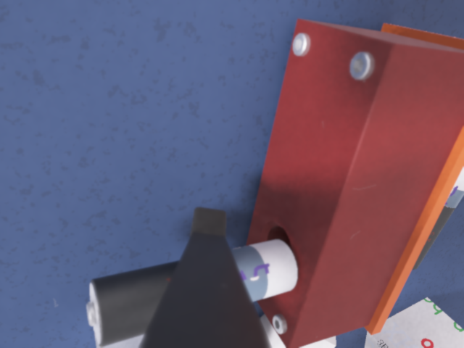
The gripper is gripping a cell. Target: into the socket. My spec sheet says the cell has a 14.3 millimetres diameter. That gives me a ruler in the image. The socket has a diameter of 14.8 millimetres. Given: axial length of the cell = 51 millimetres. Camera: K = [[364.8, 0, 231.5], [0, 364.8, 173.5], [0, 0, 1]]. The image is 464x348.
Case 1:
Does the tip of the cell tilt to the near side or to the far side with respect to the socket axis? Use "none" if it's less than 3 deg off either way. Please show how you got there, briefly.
If it were straight, the cell would be seen about 58° from end-on
It's seen about 57° from end-on
Its rear end leans 58 - 57 = 1° to the near side, so its tip points to the far side
So: none
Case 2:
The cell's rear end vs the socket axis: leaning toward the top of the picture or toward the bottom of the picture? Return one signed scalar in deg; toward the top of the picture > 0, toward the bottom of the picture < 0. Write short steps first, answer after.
Tip at x=282, y=264
50 mm back along its center line: x=94, y=312
If it were straight, that would be at x=92, y=302
The difference has a component of 10.7 px toward the bottom of the picture
At about 4.78 px/mm, that's 10.7 / 4.78 = 2.2 mm
Its rear end leans asin(2.2 / 50) = 3° that way, so its tip points toward the top of the picture
So: -3
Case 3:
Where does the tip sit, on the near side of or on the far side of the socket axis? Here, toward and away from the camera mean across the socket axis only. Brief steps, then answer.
Tip at x=282, y=264, socket at x=275, y=251
Gap along the axis ≈ 1.4 mm
Pushed straight in, it lands at x=286, y=263
Its miss has a component of 8.1 px to the near side
Scale that way ≈ 1.83 px/mm
Offset = 8.1 / 1.83 = 4.4 mm
So: Near side
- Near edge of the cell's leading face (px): x=297, y=262
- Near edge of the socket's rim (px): x=288, y=248
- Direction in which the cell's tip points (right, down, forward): [0.88, -0.09, 0.47]
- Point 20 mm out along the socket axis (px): x=213, y=262
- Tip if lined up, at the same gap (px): x=271, y=252
